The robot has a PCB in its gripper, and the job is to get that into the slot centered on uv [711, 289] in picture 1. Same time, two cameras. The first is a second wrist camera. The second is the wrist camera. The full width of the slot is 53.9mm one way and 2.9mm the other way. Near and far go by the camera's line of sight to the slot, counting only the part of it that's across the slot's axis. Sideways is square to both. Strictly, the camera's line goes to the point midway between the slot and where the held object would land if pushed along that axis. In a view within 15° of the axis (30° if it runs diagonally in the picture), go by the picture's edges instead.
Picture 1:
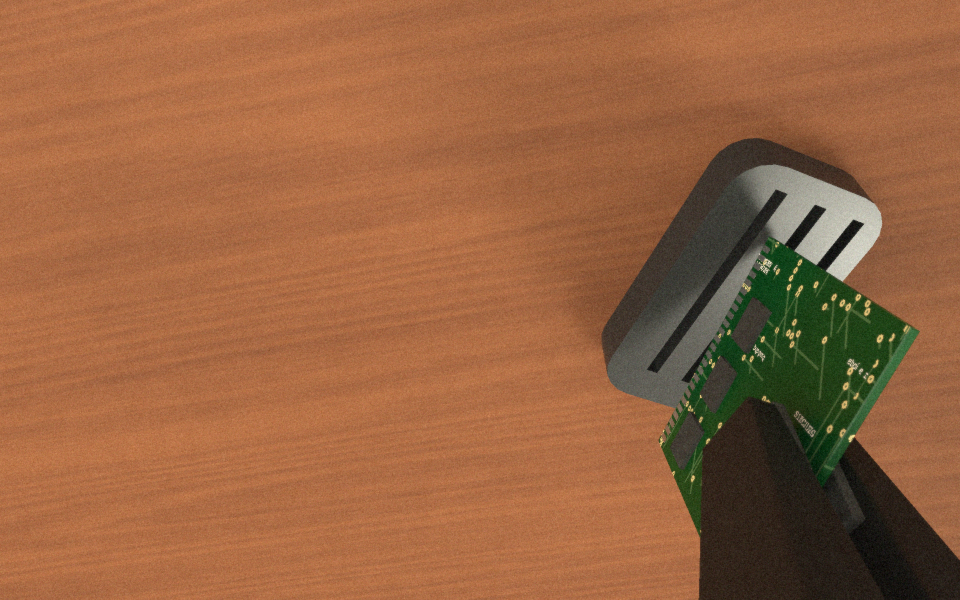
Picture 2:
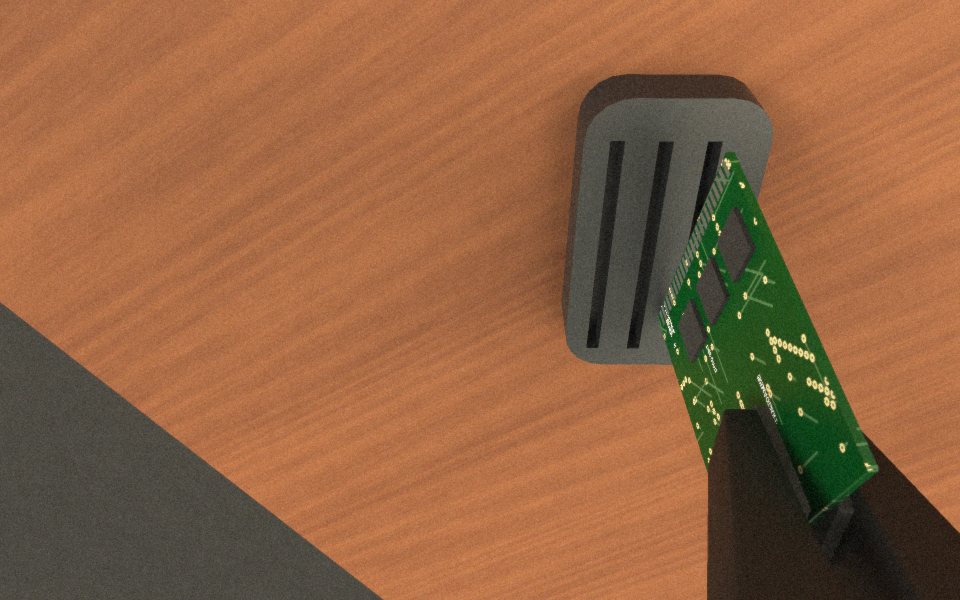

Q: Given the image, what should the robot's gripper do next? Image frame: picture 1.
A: Swing the PCB's rear end 7.6 degrees to the left and 18.8 degrees further from the camera, pivoting on its leading end. Shift the PCB 0.0036 m to the right and 0.0082 m nearer to the camera. Then push it straight in.
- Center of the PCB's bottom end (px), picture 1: (714, 343)
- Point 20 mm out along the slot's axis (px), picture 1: (734, 347)
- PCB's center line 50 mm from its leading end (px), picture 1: (797, 451)
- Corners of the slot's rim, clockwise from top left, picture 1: (775, 189), (787, 193), (657, 373), (646, 369)
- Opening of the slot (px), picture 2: (692, 255)
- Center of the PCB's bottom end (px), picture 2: (690, 244)
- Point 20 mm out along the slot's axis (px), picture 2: (714, 311)
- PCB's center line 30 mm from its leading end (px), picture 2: (738, 373)
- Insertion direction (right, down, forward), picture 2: [0.01, -0.60, 0.80]
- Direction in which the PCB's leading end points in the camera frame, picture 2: [-0.14, -0.81, 0.56]
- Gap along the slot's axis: 0.0084 m
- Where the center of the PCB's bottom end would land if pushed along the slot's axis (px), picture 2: (681, 223)
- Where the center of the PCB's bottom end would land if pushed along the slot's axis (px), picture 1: (705, 320)
